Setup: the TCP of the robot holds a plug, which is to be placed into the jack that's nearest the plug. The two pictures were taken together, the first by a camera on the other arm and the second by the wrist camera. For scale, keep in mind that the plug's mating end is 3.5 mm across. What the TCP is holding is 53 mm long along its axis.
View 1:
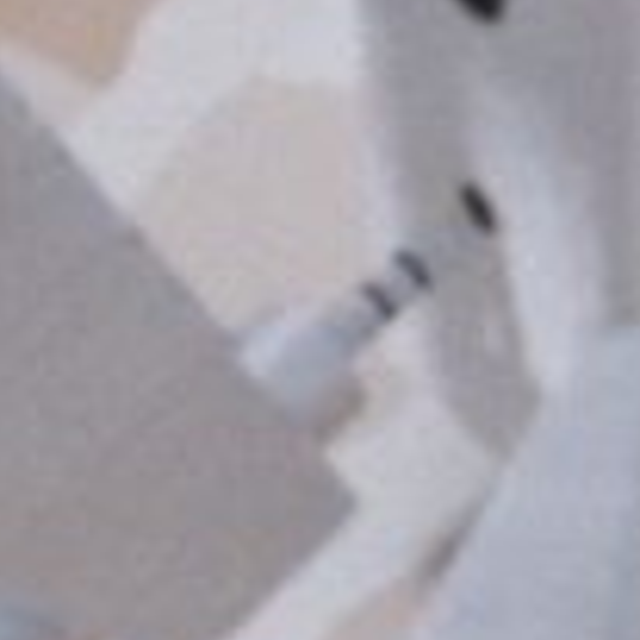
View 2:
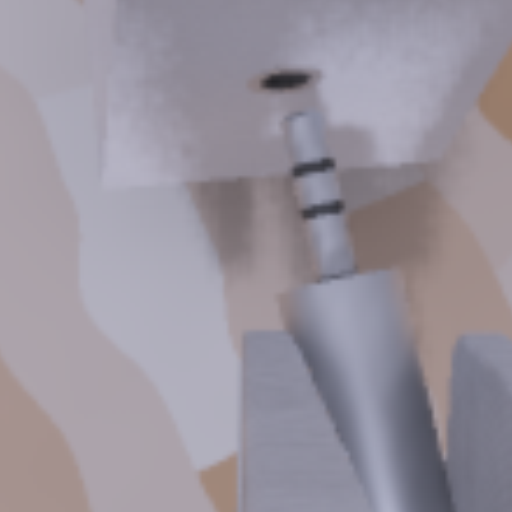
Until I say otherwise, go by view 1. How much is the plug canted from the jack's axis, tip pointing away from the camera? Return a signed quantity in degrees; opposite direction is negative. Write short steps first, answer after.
If it were straight, the plug would be seen about 66° from end-on
It's seen about 69° from end-on
Its rear end leans 69 - 66 = 3° away from the camera, so its tip points toward the camera
Answer: -3
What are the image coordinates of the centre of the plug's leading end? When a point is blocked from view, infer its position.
(454, 232)
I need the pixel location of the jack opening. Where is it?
(479, 208)
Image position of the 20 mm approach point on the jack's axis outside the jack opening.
(254, 334)
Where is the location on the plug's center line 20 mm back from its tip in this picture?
(255, 411)
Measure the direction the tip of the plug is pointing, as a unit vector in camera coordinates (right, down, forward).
[0.68, -0.62, 0.40]
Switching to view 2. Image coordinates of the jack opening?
(285, 80)
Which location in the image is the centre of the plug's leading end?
(301, 113)
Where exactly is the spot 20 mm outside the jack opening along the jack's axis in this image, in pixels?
(315, 318)
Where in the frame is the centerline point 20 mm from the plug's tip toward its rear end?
(354, 354)
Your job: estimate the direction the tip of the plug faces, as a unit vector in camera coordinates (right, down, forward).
[-0.20, -0.98, 0.08]
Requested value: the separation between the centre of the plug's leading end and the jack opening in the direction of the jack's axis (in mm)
2.9
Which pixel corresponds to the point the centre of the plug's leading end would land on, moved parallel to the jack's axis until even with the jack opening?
(296, 79)
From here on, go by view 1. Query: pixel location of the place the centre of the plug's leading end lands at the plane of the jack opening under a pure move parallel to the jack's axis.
(487, 214)
